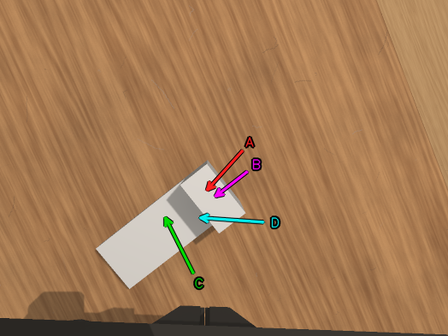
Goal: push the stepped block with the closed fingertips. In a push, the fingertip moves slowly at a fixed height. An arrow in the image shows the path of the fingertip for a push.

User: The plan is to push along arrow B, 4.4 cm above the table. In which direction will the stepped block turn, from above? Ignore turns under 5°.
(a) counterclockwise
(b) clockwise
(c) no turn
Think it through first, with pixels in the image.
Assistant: The push goes from (246, 171) to (215, 195).
In the image, it goes mostly left.
The center of mass is at (184, 213). Projected to the push's height, it's at (181, 221).
The push's line passes through the center of mass.
Pushing left, through the center of mass, slides it with almost no turn.
Answer: c
